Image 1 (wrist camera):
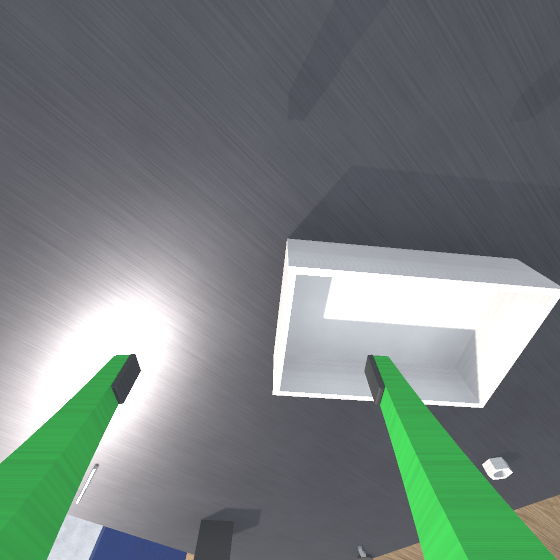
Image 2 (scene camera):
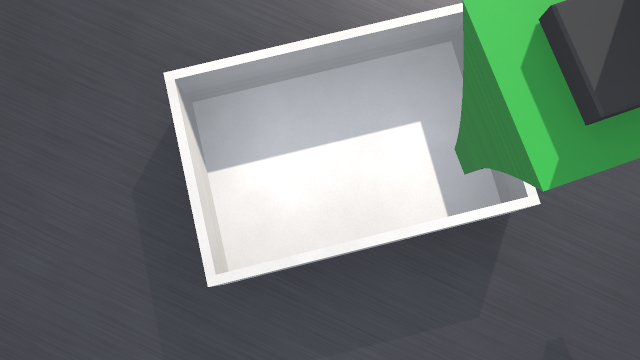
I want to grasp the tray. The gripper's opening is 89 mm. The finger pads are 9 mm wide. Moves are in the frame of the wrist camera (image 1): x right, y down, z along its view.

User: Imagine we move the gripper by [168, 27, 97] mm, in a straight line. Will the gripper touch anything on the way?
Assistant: Yes

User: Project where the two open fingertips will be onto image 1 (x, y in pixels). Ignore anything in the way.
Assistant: [434, 360] and [556, 361]
